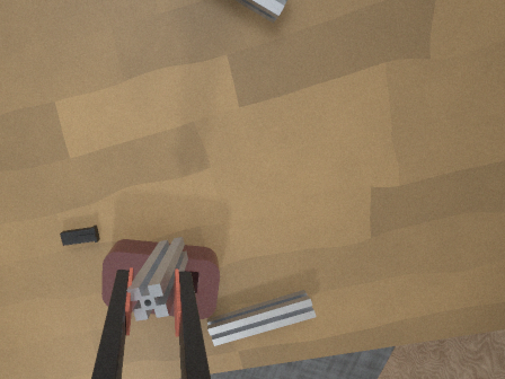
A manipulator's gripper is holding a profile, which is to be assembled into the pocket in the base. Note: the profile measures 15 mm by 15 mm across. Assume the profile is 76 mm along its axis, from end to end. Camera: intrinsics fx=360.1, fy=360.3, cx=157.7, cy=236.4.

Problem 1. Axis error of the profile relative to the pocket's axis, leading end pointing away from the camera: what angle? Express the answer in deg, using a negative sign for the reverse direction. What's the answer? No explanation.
1
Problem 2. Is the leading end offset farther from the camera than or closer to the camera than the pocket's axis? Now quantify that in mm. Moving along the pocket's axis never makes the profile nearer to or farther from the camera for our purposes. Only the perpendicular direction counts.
Closer, 24.9 mm
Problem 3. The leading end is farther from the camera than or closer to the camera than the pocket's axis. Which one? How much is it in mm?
Closer, 24.9 mm
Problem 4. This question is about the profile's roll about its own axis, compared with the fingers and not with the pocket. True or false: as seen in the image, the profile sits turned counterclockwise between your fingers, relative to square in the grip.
True
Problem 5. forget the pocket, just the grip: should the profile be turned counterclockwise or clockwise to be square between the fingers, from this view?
clockwise
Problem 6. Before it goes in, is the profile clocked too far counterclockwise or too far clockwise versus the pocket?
counterclockwise
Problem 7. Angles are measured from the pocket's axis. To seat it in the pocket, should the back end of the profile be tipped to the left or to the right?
right
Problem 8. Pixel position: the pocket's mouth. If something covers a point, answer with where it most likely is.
[186, 282]
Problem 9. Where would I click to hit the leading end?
[173, 250]
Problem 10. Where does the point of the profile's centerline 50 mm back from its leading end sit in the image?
[158, 280]
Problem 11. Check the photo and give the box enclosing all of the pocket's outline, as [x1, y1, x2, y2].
[174, 270, 199, 293]
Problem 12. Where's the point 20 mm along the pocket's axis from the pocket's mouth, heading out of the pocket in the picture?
[185, 295]
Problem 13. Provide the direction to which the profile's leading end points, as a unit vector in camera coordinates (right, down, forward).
[0.19, -0.26, 0.95]
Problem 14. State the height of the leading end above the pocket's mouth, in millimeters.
9.9 mm
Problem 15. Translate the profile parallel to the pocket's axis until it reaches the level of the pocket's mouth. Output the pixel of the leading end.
[174, 245]
